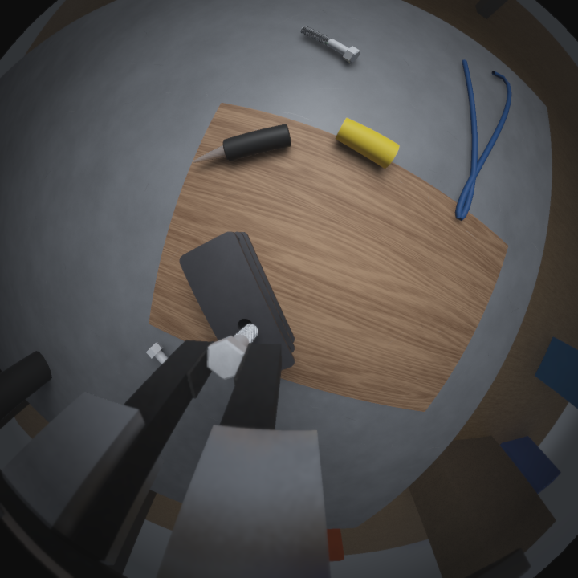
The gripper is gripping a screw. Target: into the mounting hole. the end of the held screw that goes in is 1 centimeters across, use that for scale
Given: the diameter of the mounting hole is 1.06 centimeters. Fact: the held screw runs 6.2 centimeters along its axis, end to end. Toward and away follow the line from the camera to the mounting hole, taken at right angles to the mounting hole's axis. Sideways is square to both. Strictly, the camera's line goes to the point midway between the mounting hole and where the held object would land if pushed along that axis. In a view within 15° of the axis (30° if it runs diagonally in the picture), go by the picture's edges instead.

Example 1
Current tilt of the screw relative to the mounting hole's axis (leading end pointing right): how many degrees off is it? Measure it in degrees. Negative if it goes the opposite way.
+5
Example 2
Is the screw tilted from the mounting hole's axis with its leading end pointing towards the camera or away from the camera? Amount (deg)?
11 degrees away
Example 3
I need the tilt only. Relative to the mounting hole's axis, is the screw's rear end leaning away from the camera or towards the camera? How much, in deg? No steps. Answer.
11 degrees towards
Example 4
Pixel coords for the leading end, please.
(250, 331)
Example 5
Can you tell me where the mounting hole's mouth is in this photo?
(245, 325)
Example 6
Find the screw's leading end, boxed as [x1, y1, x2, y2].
[243, 323, 258, 338]
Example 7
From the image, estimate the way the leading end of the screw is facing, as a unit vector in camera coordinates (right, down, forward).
[-0.02, -0.02, 1.00]
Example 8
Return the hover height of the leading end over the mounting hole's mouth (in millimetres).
5
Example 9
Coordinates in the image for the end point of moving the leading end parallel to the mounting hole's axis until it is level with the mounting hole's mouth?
(252, 328)
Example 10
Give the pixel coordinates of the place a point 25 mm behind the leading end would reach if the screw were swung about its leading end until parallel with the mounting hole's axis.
(243, 348)
